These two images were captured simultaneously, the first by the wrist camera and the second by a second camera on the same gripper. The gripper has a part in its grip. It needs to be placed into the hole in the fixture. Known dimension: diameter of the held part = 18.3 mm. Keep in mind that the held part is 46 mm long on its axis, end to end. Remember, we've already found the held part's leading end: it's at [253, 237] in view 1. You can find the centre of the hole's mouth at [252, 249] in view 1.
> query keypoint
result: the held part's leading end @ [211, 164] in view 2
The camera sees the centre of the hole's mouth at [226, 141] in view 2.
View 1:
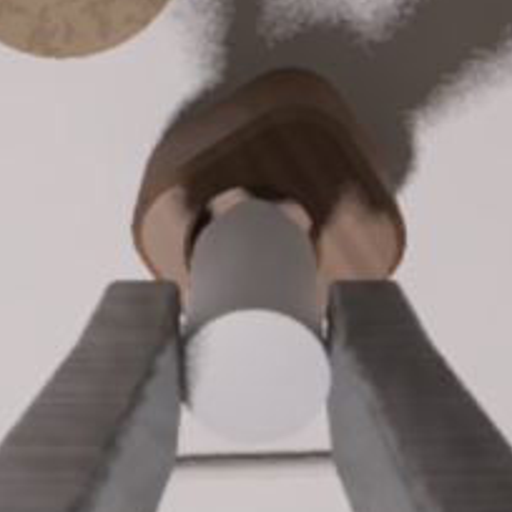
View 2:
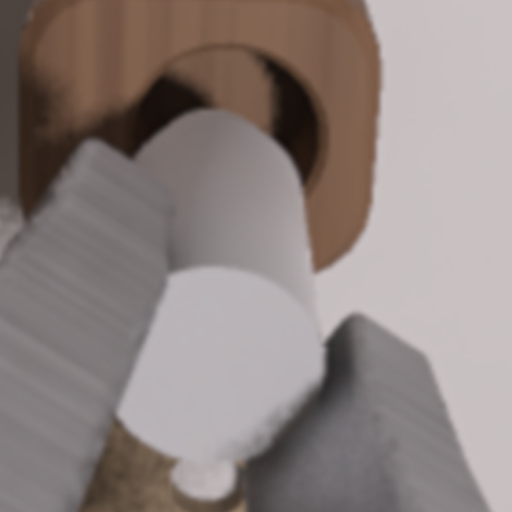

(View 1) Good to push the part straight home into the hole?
Not yet. Shift the part 2.6 mm farther from the camera. Then slide it straight in.
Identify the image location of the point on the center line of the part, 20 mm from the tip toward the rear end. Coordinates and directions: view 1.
[253, 290]
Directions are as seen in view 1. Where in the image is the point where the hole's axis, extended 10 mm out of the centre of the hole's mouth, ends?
[252, 274]
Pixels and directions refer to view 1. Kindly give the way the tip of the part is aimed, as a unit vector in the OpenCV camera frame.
[0.01, -0.42, 0.91]
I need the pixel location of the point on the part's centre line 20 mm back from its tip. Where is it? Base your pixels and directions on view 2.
[211, 240]
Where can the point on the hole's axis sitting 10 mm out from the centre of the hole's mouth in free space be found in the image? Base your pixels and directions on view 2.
[227, 176]
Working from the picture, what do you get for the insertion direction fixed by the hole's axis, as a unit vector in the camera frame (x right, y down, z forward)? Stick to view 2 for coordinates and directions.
[0.01, -0.42, 0.91]
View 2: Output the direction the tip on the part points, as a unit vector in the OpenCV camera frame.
[0.01, -0.42, 0.91]
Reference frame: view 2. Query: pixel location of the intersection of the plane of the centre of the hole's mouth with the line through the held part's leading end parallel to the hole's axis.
[211, 158]
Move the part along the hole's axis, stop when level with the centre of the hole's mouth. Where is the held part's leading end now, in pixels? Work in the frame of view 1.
[253, 233]
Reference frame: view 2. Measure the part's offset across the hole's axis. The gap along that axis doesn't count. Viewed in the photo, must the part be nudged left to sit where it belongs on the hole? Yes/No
No
